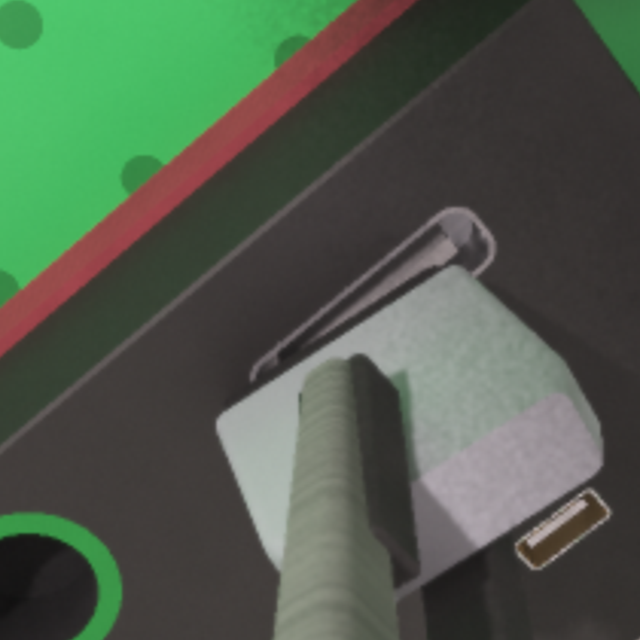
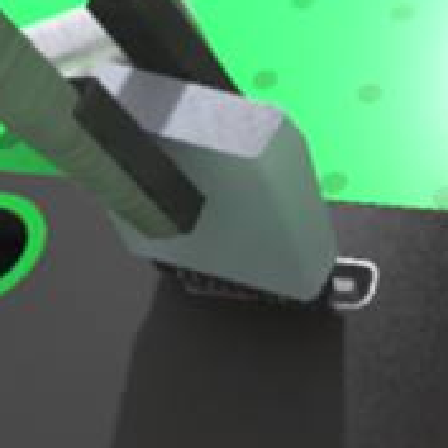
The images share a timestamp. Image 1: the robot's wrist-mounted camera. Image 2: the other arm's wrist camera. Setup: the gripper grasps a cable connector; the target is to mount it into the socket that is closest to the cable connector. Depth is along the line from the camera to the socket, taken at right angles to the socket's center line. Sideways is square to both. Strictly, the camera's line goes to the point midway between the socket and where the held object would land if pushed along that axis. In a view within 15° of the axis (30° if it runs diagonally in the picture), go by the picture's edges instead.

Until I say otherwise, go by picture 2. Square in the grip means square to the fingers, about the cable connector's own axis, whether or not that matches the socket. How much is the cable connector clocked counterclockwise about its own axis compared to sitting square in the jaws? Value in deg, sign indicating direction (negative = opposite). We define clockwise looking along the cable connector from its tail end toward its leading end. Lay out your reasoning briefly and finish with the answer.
Across its leading end, its midline runs from (160, 252) to (330, 299)
Square in the fingers, that would run from (154, 263) to (335, 287)
So it's rolled about 9° clockwise
Answer: -9
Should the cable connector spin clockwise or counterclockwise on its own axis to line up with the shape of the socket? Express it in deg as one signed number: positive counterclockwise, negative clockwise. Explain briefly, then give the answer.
Across its leading end, its midline runs from (160, 252) to (330, 299)
Matched to the socket, that would run from (154, 263) to (335, 287)
So it's rolled about 9° clockwise
Answer: +9
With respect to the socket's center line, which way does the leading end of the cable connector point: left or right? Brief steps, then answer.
Leading end at (244, 275)
30 mm back along its center line: (203, 175)
If it were straight, that would be at (186, 180)
The difference has a component of 17.2 px right
At about 6.63 px/mm, that's 17.2 / 6.63 = 2.6 mm
Its tail end leans asin(2.6 / 30) = 5° that way, so its leading end points left
Answer: left
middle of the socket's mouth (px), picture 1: (371, 314)
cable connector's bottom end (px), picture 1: (342, 355)
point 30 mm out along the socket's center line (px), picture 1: (428, 421)
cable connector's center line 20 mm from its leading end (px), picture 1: (382, 413)
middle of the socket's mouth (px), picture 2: (280, 277)
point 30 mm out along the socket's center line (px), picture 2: (227, 182)
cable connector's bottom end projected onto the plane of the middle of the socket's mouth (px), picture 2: (247, 279)
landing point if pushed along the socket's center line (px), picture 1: (340, 350)
